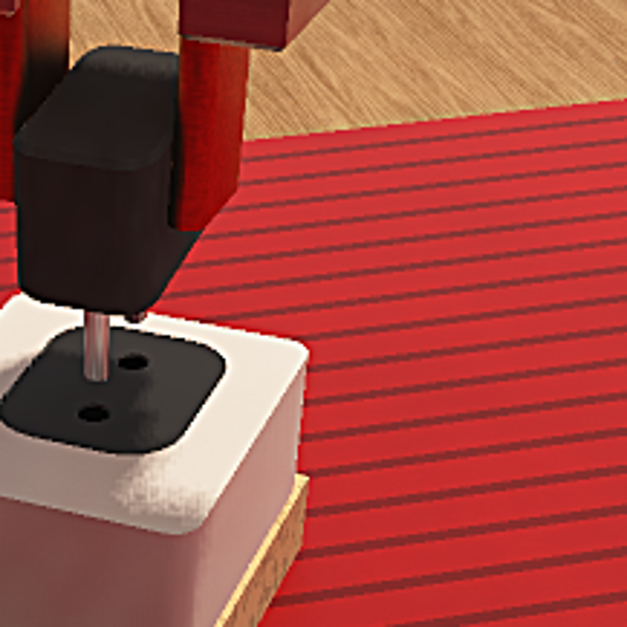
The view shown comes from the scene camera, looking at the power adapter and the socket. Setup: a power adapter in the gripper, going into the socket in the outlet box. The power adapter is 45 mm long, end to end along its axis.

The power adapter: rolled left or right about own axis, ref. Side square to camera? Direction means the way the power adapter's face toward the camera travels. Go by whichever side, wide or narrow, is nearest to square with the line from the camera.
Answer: Left
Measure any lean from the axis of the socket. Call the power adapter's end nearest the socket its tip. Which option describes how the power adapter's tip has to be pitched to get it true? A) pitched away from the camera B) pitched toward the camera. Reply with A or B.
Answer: B
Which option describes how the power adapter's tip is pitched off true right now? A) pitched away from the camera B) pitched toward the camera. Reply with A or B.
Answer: A
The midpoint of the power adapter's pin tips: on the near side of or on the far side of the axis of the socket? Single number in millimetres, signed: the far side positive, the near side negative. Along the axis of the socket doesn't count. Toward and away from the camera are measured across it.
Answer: +1.1
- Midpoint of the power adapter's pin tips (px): [116, 347]
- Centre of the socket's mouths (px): [113, 386]
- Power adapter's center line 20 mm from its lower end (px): [116, 243]
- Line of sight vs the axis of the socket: 60°
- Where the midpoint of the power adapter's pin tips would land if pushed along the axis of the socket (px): [115, 383]
